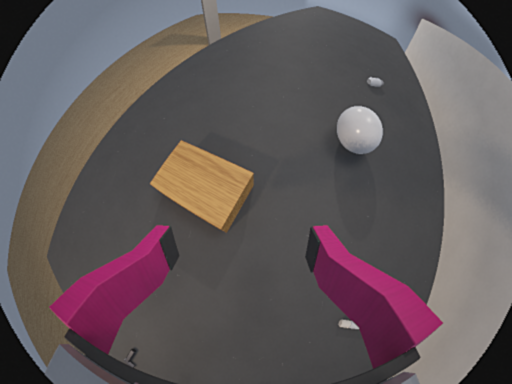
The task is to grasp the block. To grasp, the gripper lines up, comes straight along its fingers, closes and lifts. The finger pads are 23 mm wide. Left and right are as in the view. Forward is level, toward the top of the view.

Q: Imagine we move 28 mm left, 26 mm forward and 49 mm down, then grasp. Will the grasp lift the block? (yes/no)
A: no
